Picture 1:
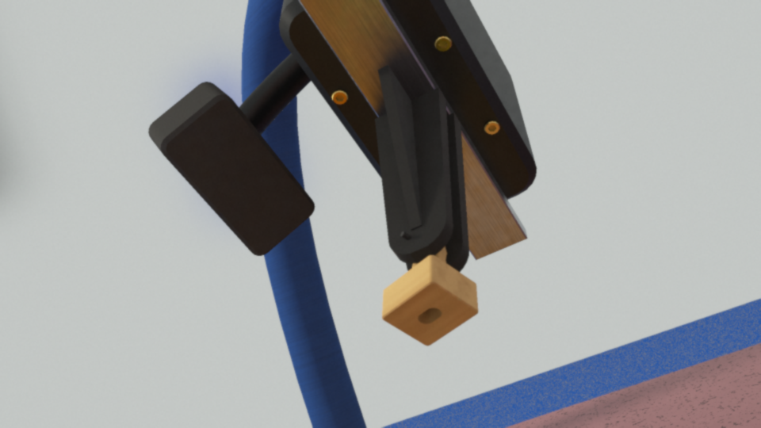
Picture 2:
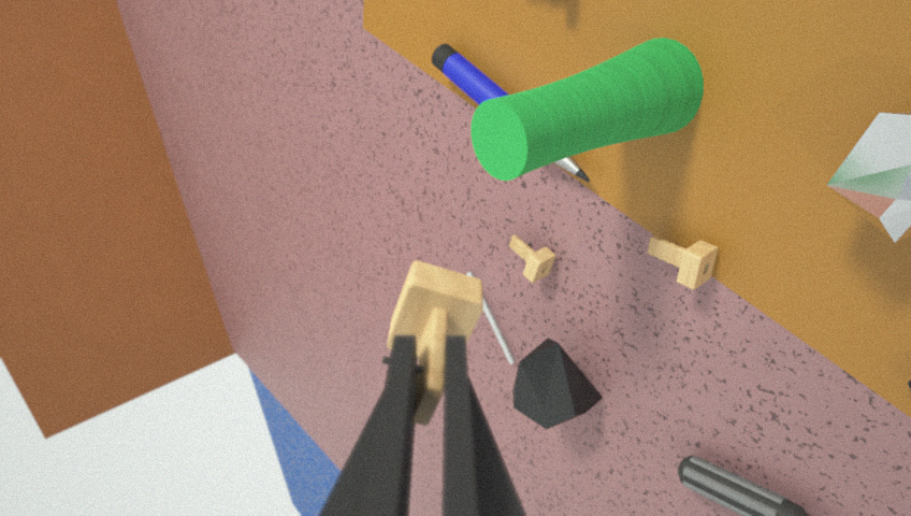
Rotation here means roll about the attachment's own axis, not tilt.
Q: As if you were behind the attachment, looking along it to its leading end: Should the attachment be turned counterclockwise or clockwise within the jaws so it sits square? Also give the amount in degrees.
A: Counterclockwise, 18.7°
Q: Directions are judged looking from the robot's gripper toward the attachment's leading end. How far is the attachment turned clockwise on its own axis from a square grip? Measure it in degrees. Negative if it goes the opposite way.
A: +18.7
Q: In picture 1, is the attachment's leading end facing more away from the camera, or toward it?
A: Toward
